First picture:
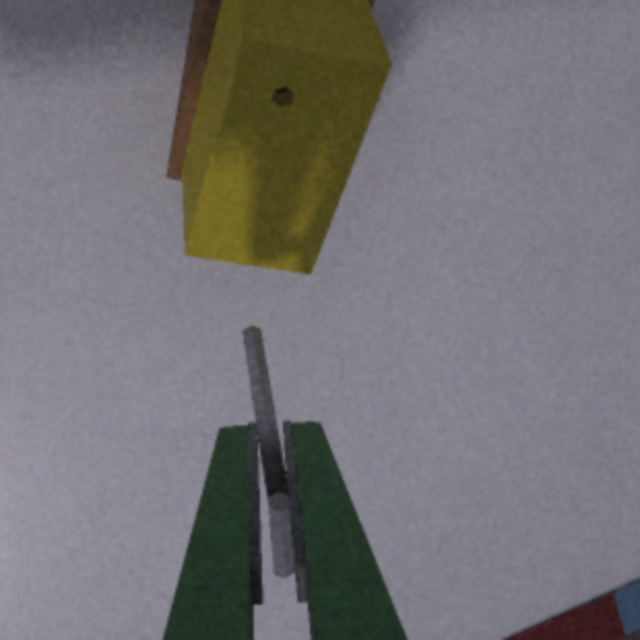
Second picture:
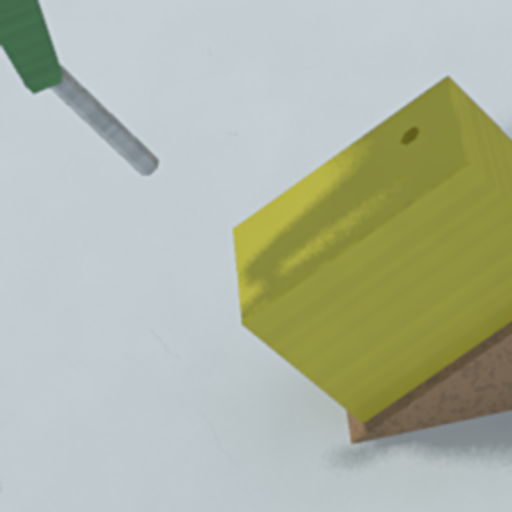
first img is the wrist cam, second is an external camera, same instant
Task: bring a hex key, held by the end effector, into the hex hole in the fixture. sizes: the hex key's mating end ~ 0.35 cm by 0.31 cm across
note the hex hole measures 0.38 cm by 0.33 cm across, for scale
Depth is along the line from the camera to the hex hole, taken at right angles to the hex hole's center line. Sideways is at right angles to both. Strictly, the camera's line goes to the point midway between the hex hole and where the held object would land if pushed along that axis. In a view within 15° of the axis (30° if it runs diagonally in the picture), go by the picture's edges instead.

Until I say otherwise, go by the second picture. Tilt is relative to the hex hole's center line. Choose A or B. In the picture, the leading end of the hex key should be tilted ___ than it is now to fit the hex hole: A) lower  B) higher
B
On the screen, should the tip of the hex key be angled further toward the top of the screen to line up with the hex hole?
Yes
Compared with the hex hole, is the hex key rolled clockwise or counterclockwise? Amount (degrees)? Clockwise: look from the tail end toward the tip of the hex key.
counterclockwise, 18°
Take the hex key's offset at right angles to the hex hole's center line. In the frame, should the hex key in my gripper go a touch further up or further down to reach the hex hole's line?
up
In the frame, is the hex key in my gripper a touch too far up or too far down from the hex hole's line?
down
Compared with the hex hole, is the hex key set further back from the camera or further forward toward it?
Further back
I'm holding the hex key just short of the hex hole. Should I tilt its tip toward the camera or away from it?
Toward the camera.
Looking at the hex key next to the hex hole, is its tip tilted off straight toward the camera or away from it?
Its tip is tilted off away from the camera.
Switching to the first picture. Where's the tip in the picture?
(251, 332)
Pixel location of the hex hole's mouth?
(283, 96)
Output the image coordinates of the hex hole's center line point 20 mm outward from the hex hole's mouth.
(296, 166)
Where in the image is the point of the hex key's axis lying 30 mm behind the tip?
(273, 467)
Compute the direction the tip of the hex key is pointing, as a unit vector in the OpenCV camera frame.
[-0.08, -0.66, 0.75]
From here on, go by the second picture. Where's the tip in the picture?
(151, 168)
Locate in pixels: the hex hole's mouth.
(410, 135)
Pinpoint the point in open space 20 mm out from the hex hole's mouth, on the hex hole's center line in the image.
(324, 52)
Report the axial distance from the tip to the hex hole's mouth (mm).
21.9 mm
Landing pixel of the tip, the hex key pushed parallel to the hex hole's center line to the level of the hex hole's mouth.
(251, 253)
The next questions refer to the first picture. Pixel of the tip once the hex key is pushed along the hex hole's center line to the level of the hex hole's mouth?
(243, 250)
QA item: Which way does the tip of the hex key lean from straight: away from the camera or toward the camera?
The tip leans 3° away from the camera.
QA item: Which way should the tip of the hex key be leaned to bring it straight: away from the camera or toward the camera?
The tip should be leaned 3° toward the camera.
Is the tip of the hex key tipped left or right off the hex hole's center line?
left
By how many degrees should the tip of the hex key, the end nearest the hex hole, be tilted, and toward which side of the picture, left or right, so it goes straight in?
2° to the right
